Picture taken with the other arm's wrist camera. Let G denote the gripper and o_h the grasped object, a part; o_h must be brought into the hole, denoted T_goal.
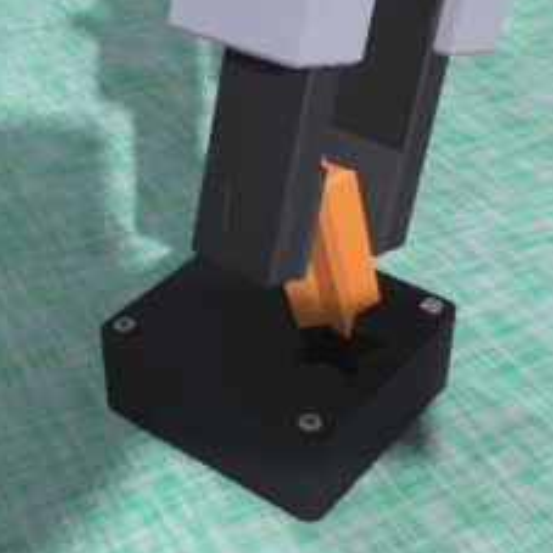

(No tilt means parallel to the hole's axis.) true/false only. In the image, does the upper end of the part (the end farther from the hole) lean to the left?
true
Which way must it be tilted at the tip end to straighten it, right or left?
left
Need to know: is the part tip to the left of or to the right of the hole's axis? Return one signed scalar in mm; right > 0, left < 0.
-0.6
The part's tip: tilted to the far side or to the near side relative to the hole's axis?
Far side
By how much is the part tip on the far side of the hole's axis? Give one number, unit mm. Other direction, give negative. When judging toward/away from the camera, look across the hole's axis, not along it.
+1.1
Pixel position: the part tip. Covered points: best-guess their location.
(335, 305)
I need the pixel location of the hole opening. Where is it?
(336, 343)
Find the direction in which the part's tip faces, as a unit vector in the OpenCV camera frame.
[0.22, 0.57, 0.79]
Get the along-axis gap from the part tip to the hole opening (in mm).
10.3
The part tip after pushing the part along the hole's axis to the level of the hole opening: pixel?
(333, 340)
